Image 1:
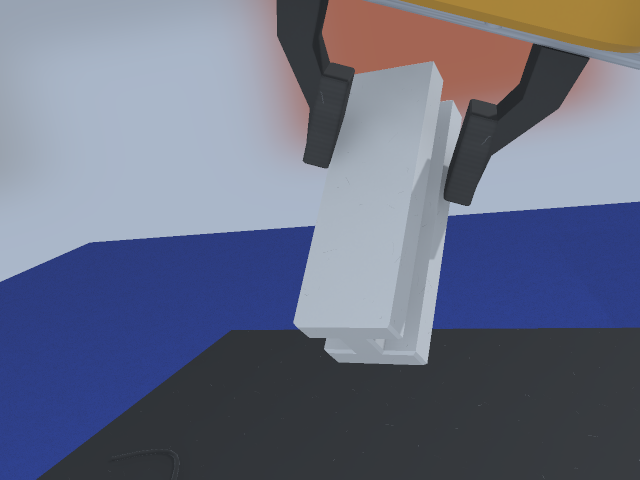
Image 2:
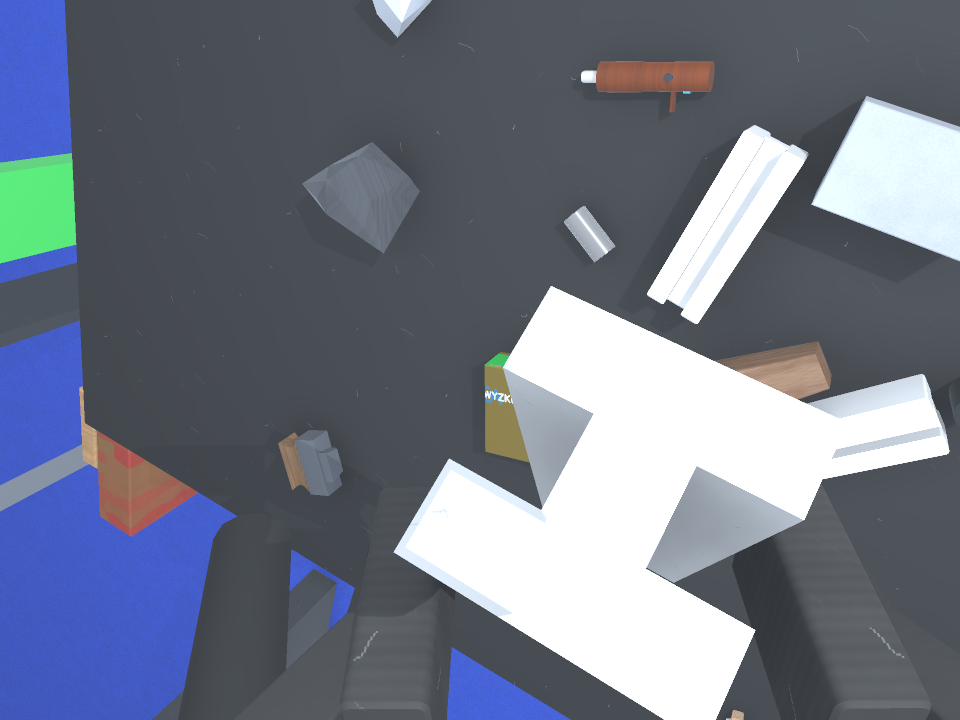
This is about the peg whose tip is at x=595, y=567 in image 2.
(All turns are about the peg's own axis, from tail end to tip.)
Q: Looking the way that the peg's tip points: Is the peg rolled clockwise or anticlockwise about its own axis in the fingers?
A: clockwise
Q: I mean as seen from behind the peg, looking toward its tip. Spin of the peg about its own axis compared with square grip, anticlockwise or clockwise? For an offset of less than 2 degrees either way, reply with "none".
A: clockwise
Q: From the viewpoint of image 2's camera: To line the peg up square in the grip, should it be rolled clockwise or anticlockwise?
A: anticlockwise
